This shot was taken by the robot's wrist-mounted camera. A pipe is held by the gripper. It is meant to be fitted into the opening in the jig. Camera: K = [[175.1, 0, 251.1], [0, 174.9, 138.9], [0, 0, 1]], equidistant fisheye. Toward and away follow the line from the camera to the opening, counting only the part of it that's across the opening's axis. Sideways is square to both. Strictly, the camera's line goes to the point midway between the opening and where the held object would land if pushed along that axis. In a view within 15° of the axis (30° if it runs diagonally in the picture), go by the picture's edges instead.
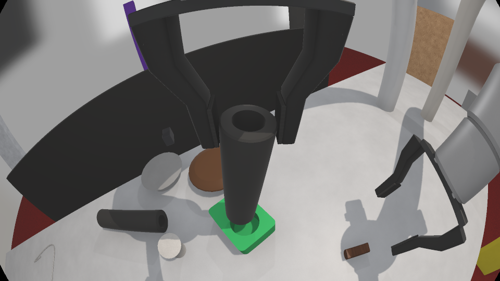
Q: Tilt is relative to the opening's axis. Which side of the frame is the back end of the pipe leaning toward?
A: Right

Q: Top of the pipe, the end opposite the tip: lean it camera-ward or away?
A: Away

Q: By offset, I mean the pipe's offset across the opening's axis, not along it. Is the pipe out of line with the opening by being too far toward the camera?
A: No

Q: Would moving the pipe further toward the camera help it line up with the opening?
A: Yes
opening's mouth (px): (244, 221)
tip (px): (240, 211)
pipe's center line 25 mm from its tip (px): (241, 202)
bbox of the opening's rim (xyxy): [230, 208, 259, 235]
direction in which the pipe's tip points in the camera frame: [-0.09, 0.71, 0.70]
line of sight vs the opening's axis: 21 degrees
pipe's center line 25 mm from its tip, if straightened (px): (236, 201)
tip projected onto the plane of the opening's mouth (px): (241, 214)
